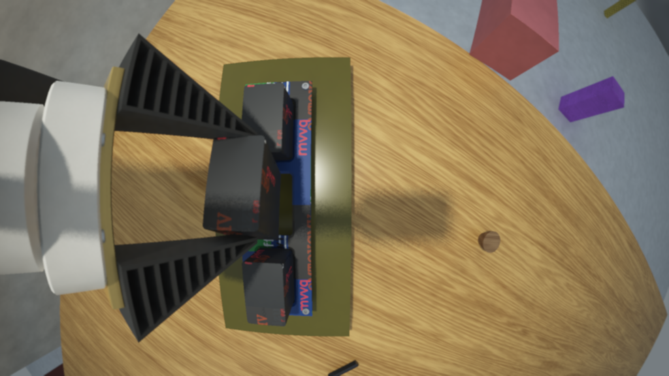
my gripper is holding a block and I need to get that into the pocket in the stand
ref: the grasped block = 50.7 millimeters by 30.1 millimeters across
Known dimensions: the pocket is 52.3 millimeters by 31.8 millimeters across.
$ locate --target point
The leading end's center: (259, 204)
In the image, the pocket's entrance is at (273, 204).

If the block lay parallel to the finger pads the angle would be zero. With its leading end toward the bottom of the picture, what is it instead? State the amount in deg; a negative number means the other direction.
15
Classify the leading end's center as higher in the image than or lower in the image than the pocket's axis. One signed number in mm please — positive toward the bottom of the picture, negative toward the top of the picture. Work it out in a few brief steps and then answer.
Leading end at (259, 204), pocket at (273, 204)
Gap along the axis ≈ 28.4 mm
Pushed straight in, it lands at (268, 202)
Its miss has a component of 2.1 px toward the top of the picture
Scale that way ≈ 1.19 px/mm
Offset = 2.1 / 1.19 = 1.8 mm
=> -1.8
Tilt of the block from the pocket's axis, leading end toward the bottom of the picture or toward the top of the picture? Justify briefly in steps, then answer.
Leading end at (259, 204)
50 mm back along its center line: (239, 186)
If it were straight, that would be at (234, 210)
The difference has a component of 23.9 px toward the top of the picture
At about 1.83 px/mm, that's 23.9 / 1.83 = 13.1 mm
Its rear end leans asin(13.1 / 50) = 15° that way, so its leading end points toward the bottom of the picture
=> down
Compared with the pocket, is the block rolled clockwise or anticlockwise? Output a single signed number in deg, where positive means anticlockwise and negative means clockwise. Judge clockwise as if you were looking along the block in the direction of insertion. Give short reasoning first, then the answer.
Across its leading end, its midline runs from (257, 239) to (261, 171)
Matched to the pocket, that would run from (257, 239) to (261, 171)
So it's rolled about 0°
=> 0
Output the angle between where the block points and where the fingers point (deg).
38
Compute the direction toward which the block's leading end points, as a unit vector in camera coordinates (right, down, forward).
[-0.05, 0.26, 0.96]
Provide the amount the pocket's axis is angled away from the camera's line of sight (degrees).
14
